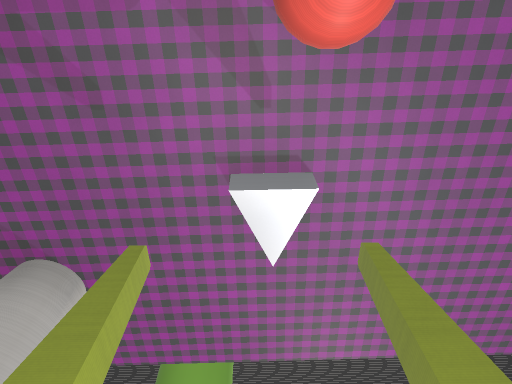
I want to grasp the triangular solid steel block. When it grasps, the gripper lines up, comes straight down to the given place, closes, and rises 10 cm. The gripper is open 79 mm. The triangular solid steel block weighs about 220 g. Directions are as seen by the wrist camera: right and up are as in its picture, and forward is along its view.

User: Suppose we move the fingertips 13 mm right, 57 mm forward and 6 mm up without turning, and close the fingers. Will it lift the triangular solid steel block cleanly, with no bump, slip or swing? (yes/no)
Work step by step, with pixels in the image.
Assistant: Open fingertips: (206, 223) and (348, 221)
Their height above the table: 25 mm
Way in: clear.
Between the pads: nothing. They close 3 mm short of it.
Answer: no
